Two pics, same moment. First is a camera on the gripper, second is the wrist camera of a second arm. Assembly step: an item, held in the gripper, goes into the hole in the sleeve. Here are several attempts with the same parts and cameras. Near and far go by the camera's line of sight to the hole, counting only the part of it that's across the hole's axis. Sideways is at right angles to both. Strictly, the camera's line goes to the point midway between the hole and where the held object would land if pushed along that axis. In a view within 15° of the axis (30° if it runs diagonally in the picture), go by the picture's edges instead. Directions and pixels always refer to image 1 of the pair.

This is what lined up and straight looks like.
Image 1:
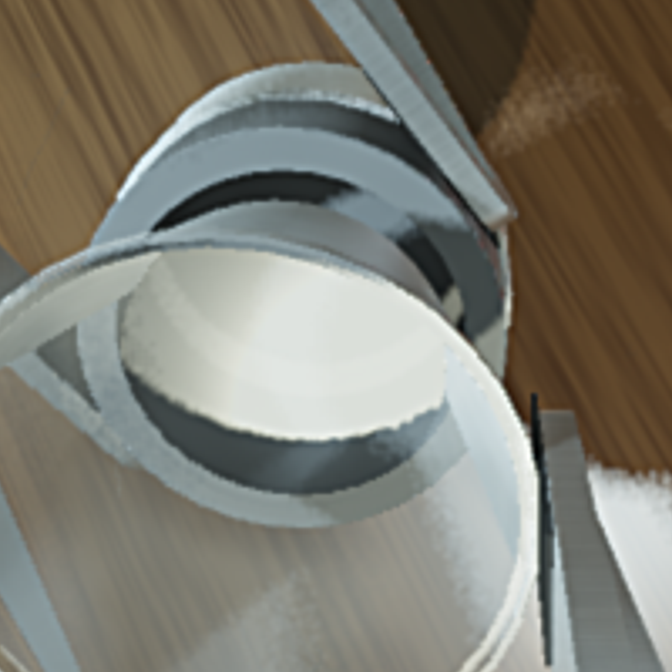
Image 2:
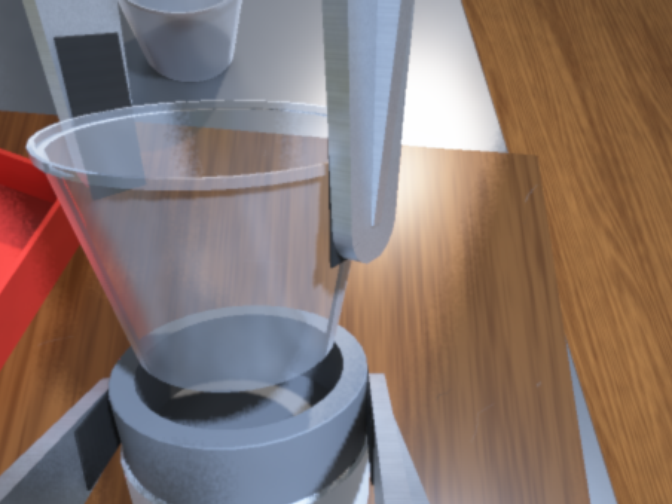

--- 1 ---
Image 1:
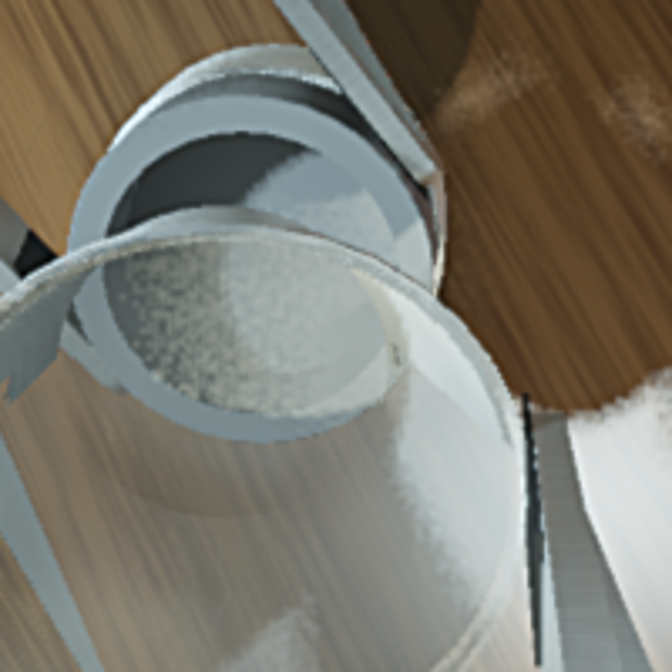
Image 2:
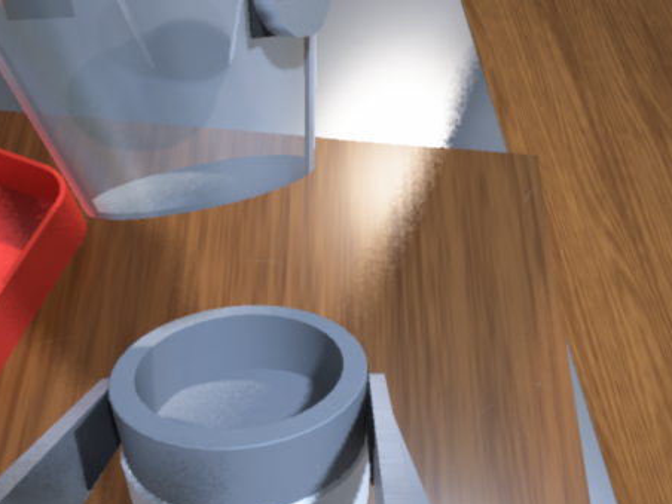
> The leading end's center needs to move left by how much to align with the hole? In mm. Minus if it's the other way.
2.4
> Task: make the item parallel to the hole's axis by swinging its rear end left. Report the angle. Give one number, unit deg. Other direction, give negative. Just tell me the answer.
8
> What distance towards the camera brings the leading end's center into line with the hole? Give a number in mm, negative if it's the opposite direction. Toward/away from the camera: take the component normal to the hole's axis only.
-3.6
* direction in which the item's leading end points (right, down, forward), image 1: [-0.17, -0.36, 0.92]

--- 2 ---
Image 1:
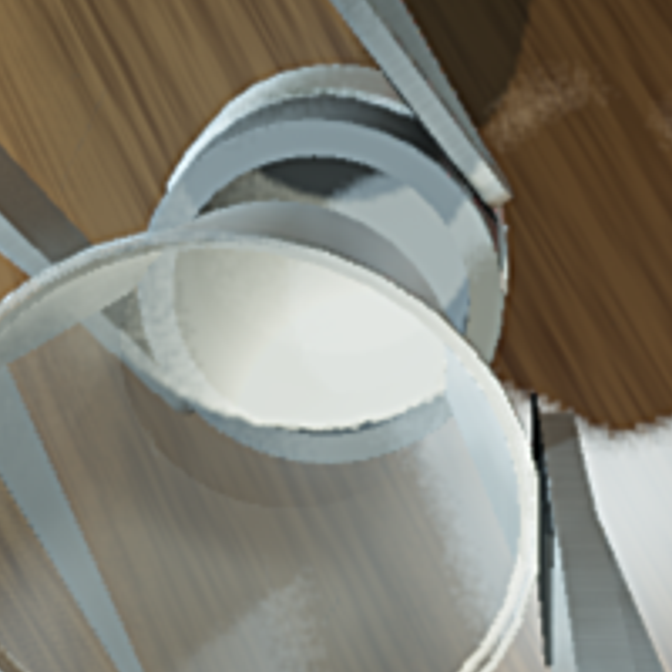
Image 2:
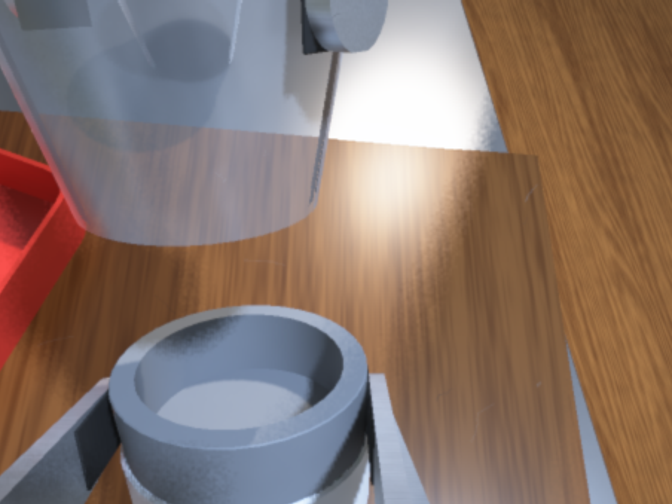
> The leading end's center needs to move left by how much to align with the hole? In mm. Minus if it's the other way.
-3.0
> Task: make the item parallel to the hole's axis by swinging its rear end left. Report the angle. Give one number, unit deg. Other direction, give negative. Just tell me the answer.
0
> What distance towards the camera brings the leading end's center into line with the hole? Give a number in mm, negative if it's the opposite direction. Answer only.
-6.9
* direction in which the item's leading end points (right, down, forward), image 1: [0.00, -0.39, 0.92]

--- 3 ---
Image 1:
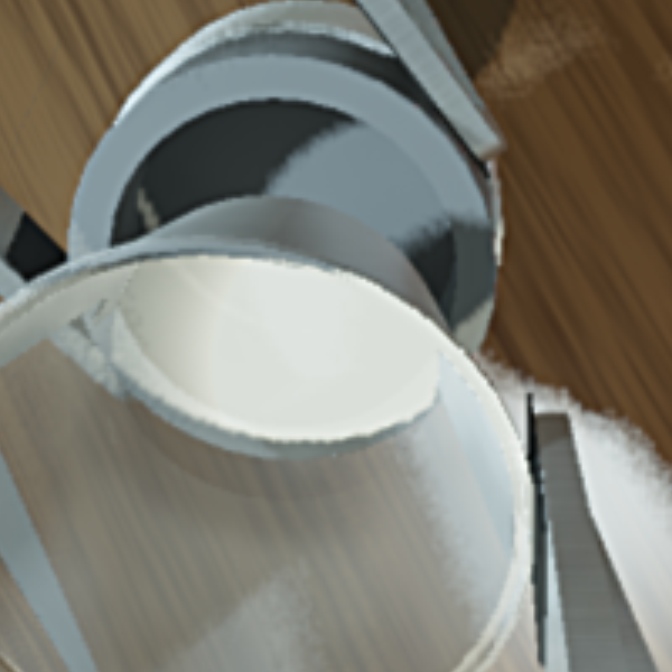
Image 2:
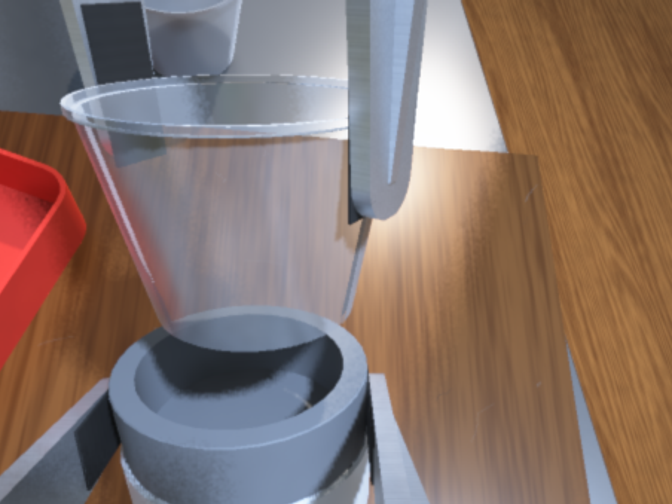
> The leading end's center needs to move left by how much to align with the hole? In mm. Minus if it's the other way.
3.5
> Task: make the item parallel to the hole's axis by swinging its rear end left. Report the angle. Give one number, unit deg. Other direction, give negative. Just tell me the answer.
1
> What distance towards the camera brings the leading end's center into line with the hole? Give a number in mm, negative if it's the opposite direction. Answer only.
8.5
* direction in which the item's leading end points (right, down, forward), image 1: [-0.01, -0.42, 0.91]

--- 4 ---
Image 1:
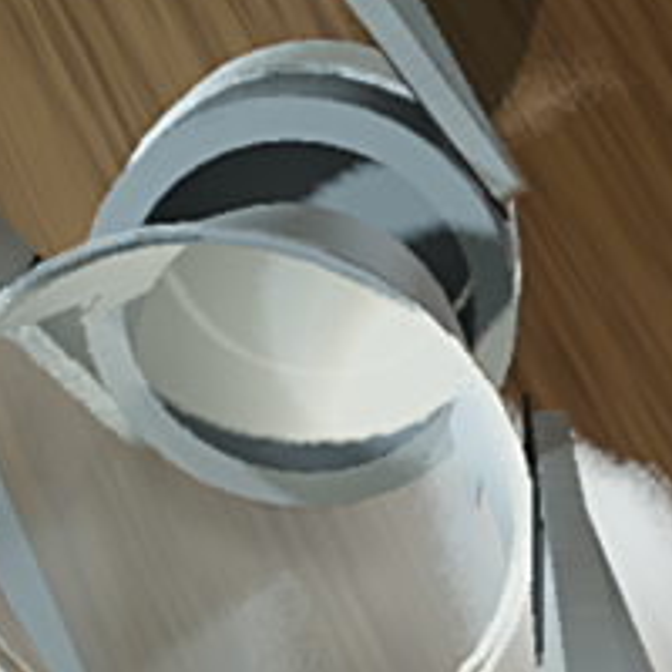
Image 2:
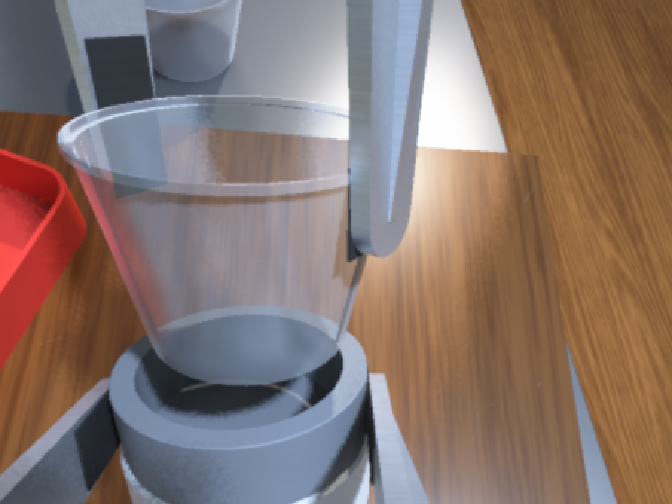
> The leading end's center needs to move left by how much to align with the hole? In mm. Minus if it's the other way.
2.3
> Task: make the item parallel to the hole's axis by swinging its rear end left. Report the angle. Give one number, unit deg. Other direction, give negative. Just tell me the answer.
-3
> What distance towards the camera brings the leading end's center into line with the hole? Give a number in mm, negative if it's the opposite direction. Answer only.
5.1
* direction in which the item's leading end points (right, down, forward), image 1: [0.05, -0.38, 0.93]

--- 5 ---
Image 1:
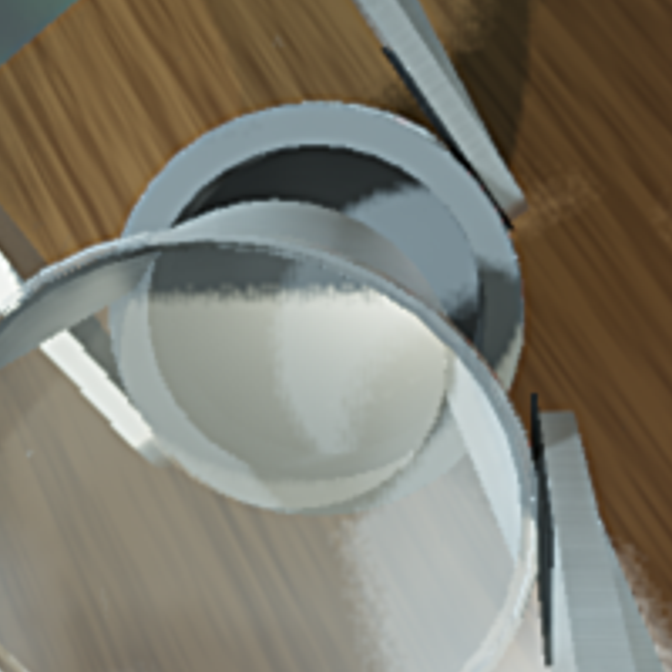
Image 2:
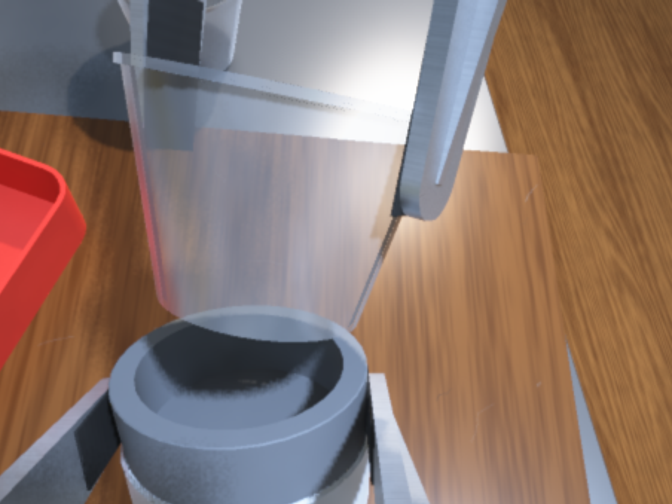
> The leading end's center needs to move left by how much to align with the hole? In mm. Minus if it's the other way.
-4.3
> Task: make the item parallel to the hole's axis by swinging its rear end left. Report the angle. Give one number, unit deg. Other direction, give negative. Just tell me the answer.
-2
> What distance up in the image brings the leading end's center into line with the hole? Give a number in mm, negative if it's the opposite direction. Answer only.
5.9
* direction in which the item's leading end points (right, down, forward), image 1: [0.00, -0.39, 0.92]
